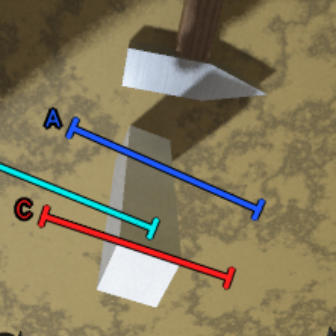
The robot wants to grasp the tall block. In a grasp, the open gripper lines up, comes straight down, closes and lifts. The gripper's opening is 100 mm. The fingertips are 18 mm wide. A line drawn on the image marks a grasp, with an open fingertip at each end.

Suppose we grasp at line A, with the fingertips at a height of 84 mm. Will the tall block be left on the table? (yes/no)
yes
